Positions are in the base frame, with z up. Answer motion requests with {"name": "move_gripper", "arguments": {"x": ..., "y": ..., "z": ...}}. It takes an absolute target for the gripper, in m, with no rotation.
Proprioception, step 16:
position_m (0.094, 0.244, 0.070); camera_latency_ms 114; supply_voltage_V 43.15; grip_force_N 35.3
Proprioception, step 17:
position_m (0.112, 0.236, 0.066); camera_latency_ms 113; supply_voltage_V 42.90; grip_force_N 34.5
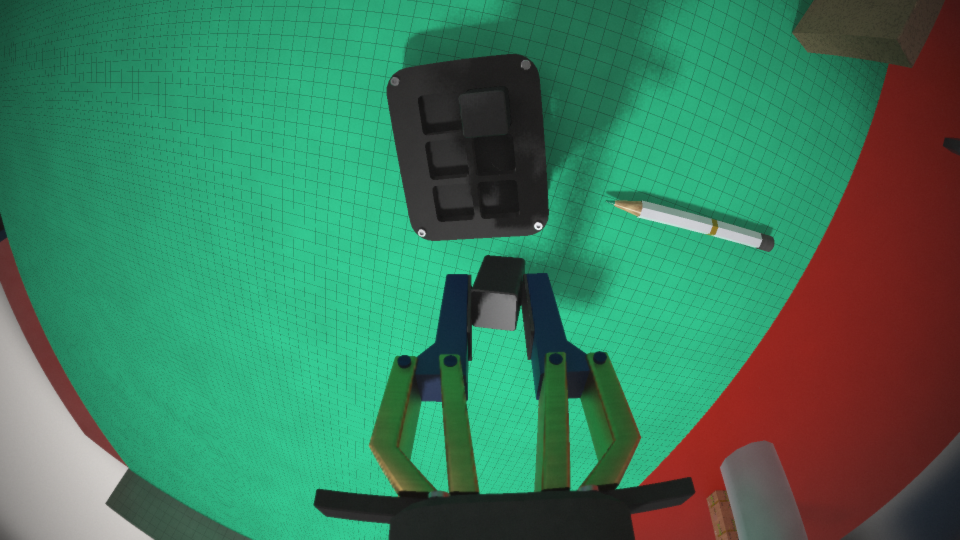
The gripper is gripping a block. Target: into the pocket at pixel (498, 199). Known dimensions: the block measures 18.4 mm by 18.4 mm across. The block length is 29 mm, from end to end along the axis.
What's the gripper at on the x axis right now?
0.112
